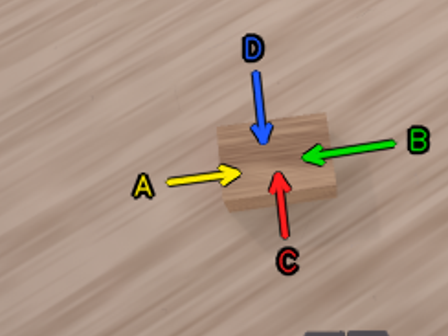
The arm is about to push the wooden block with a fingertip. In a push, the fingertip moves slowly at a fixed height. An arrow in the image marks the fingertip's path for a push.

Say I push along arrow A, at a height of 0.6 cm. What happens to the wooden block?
It slides along with almost no turn.
